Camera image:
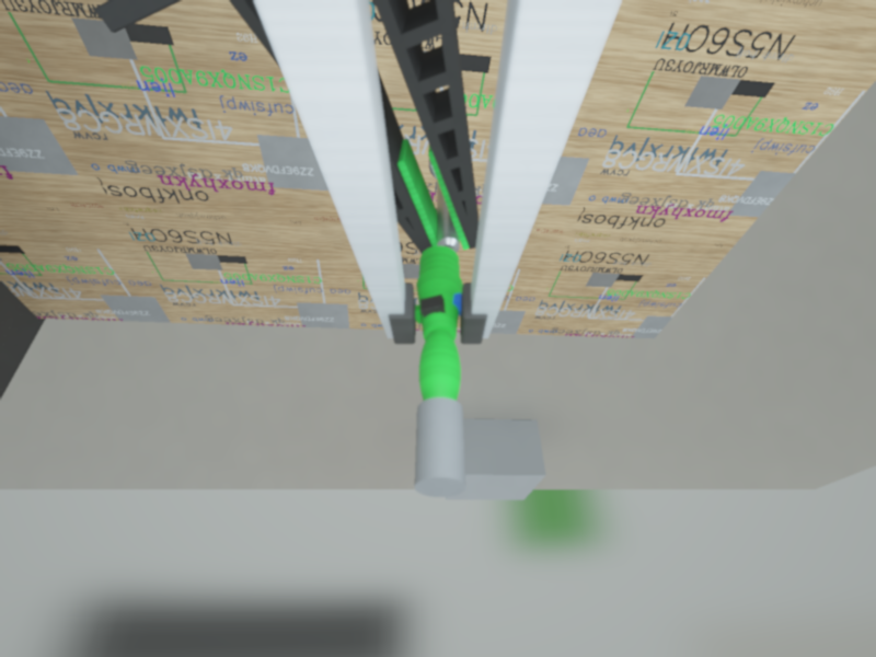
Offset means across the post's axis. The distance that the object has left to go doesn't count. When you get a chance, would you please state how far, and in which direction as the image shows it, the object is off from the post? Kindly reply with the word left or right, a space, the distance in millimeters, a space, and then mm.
left 3 mm

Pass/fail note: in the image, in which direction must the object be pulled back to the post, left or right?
Right

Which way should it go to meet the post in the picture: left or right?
Right
